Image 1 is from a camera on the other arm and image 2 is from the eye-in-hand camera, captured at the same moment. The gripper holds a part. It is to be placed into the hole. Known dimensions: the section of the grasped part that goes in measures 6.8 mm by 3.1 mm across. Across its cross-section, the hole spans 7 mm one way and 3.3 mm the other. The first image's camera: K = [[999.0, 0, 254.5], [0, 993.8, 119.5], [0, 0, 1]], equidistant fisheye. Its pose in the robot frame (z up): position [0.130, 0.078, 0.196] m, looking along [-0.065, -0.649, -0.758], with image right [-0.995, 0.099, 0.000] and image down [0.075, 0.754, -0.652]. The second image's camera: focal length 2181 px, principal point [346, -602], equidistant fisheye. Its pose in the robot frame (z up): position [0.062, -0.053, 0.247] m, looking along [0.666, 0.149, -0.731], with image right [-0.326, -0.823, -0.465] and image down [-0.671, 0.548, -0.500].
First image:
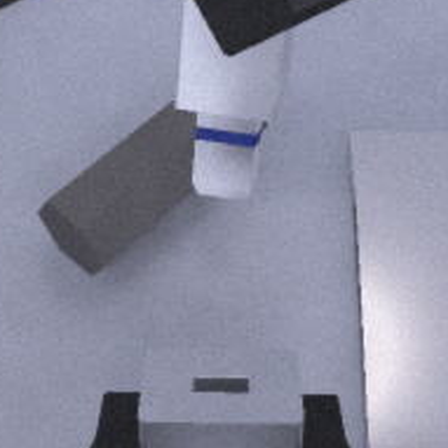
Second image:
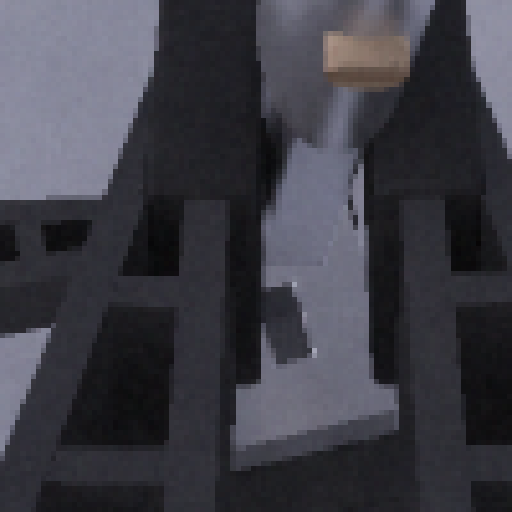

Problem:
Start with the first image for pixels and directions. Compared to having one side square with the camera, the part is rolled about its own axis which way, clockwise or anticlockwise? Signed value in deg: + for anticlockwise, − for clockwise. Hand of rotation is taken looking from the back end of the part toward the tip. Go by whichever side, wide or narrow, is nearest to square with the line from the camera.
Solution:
-13.1
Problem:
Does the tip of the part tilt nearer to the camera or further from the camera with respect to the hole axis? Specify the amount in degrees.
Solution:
4.7 degrees nearer
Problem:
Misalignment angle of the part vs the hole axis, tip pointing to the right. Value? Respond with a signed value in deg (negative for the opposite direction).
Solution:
-3.5
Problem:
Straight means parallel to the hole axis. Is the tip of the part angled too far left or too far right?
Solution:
Too far left
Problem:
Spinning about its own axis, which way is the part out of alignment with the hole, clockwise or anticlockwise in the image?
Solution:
It's out clockwise.
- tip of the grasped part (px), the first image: [223, 194]
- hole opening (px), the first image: [221, 384]
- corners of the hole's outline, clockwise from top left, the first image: [193, 376], [248, 377], [249, 391], [193, 391]
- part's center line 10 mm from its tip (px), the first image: [230, 111]
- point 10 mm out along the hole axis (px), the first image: [221, 318]
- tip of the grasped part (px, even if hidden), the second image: [278, 226]
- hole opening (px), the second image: [284, 322]
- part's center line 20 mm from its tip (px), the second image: [301, 143]
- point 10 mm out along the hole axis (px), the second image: [282, 289]
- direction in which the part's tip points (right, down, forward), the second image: [-0.10, 0.62, 0.78]
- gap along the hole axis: 27 mm
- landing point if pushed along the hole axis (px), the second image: [284, 323]
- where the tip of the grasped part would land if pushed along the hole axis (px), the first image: [221, 384]
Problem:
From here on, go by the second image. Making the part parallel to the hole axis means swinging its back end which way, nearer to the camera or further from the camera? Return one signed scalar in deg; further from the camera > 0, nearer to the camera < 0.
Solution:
2.5
